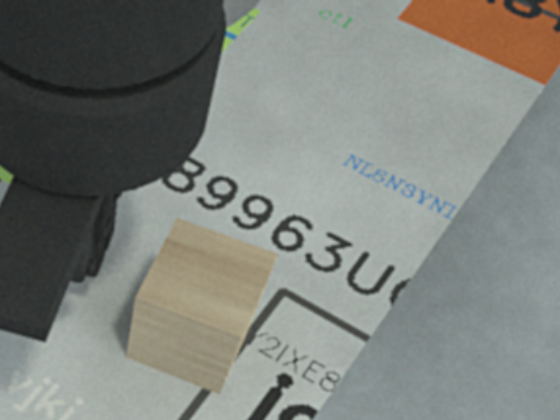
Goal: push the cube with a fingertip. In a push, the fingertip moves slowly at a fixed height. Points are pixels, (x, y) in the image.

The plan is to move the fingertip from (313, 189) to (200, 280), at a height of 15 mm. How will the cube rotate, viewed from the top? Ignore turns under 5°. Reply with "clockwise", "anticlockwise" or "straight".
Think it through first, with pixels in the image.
In the image, it goes mostly left.
The center of mass is at (198, 308).
The push's line passes above the center of mass.
Pushing left, above the center of mass, turns it counterclockwise.
Answer: anticlockwise
